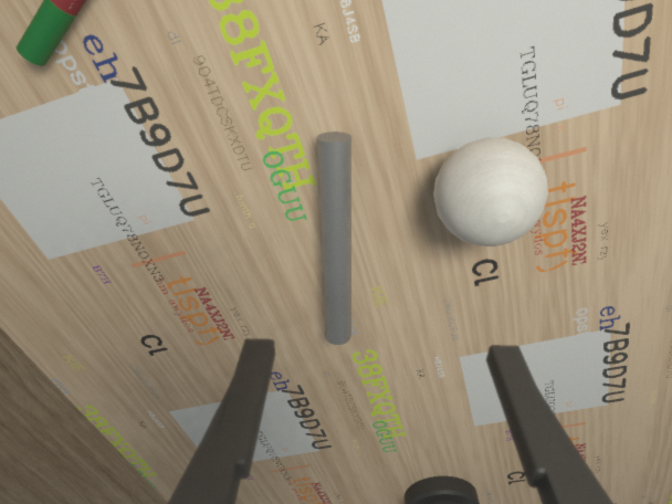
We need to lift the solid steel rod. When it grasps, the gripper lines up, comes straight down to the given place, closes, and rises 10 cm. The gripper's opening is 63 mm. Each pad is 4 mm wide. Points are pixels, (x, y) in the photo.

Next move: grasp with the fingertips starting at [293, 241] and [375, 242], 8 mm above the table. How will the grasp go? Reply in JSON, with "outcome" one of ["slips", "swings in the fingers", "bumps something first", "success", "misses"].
{"outcome": "success"}
